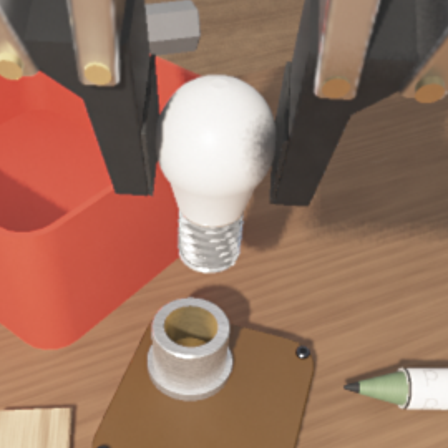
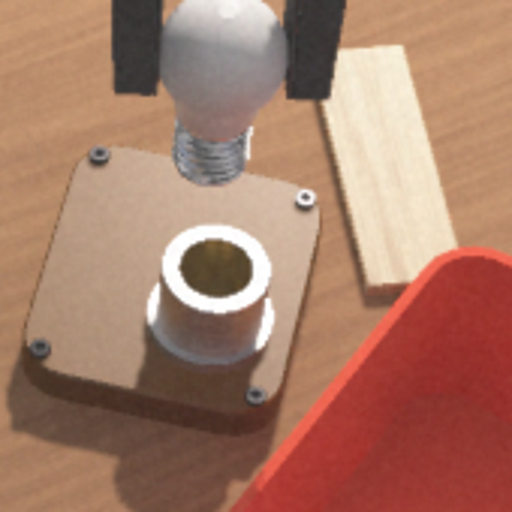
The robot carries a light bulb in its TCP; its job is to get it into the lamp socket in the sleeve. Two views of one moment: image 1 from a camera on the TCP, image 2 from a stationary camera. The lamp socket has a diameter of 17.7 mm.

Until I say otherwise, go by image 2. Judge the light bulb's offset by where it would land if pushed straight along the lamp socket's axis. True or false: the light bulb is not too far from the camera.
False
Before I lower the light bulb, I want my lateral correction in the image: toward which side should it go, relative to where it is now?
The right.
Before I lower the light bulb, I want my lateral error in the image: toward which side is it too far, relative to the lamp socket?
The left.
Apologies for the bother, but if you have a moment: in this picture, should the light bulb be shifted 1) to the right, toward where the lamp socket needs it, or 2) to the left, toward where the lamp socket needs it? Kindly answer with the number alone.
1
